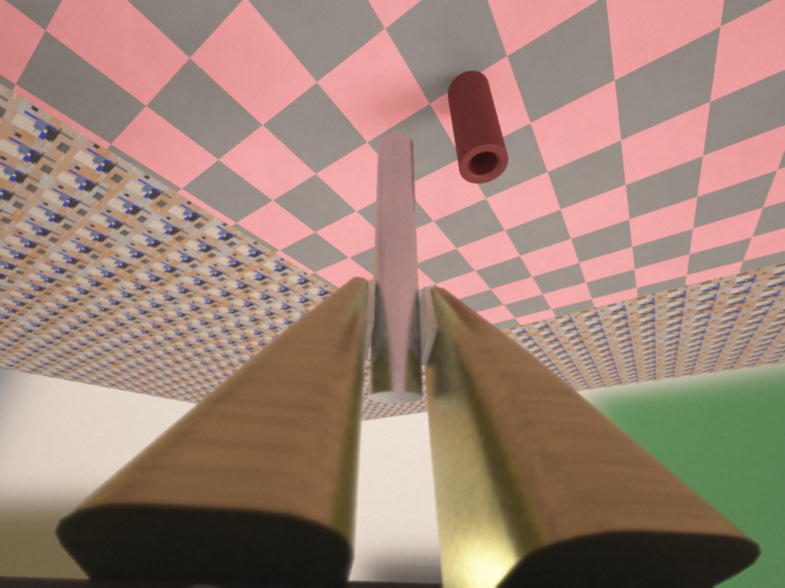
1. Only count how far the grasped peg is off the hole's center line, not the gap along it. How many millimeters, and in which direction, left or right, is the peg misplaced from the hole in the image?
29.3 mm, left
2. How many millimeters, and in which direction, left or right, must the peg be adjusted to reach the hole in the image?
29.3 mm, right
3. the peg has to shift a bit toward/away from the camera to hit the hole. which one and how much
away, 30.2 mm
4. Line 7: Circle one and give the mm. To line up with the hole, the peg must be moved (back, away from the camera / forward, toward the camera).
Back, away from the camera, 30.2 mm
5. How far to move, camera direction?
30.2 mm away from the camera.
